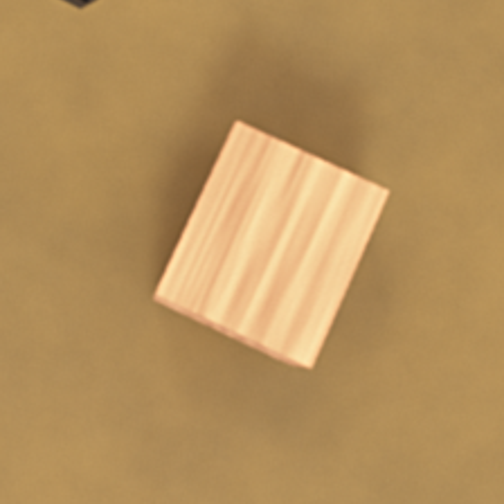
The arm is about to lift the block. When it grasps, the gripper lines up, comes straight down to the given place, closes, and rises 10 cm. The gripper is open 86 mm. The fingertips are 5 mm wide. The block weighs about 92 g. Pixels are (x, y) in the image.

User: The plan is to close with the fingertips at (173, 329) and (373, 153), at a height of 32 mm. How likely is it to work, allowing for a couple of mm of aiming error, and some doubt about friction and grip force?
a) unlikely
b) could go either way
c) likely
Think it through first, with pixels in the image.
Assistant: Way in: clear.
The fingers overlap it by 19 mm from their tips.
Width at the pads: 65 mm
Once gripped, the pads press on it about 25° from head-on.
Weight: about 92 g
Center of mass: (264, 248), 1 mm horizontally from the middle of where it's gripped
The pads can hold that.
Answer: c
